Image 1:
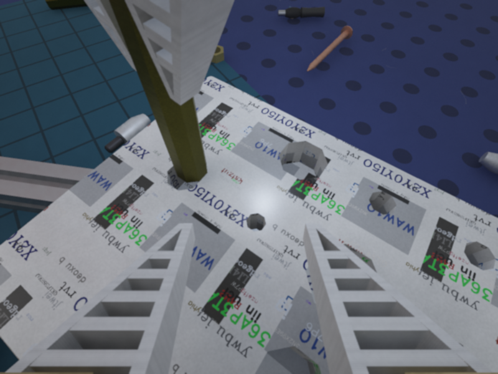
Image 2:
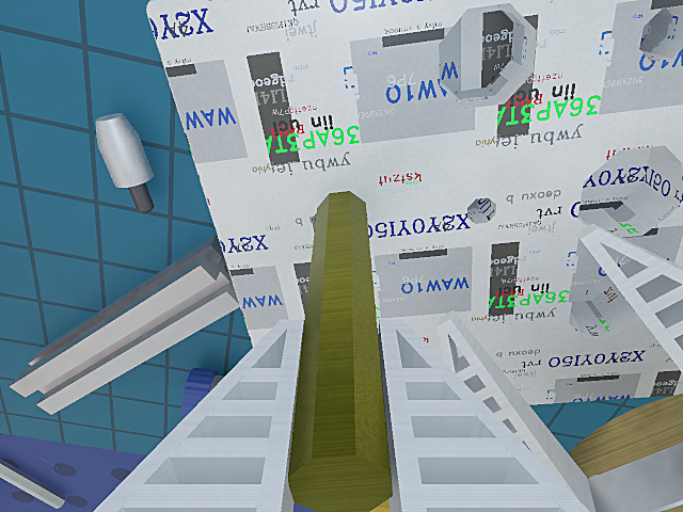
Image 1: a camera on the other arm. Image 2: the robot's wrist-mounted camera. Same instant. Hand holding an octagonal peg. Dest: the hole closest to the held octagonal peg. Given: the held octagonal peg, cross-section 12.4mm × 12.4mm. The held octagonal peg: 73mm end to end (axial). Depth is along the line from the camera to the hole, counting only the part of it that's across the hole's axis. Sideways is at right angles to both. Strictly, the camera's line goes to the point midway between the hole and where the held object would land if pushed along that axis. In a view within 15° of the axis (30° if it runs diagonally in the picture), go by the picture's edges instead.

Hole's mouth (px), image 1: (184, 174)
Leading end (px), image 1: (192, 169)
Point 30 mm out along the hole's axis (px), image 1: (166, 123)
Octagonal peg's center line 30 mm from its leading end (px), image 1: (177, 118)
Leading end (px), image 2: (342, 214)
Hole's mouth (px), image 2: (340, 226)
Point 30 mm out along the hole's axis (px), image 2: (336, 295)
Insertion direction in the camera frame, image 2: [0.03, -0.53, 0.85]
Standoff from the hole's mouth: 0.6 mm
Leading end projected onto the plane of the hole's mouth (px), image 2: (342, 213)
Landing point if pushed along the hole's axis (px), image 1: (192, 170)
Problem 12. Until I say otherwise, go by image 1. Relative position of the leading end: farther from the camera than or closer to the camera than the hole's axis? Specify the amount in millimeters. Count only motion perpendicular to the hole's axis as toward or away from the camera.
Farther, 1.1 mm
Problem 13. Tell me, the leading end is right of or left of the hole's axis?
Right
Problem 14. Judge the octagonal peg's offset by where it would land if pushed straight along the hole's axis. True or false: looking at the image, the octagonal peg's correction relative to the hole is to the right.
False
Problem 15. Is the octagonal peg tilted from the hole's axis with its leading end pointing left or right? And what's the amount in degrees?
Left, 1°
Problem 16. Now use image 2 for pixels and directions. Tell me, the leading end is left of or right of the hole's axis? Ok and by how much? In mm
Right, 0.4 mm
